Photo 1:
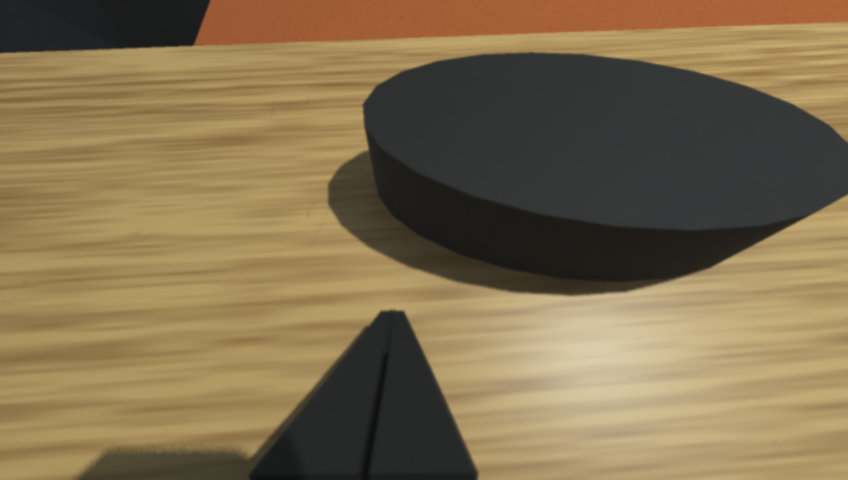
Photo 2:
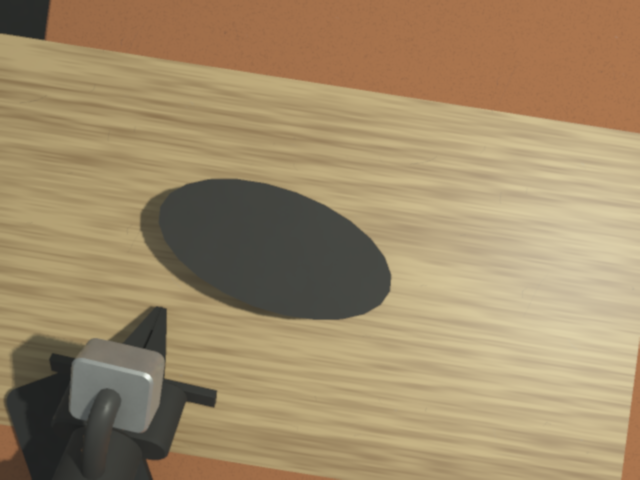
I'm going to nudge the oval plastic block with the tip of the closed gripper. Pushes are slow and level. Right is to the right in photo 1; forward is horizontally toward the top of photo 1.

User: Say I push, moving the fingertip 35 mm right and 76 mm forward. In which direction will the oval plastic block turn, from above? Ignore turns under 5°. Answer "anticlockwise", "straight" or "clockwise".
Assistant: clockwise
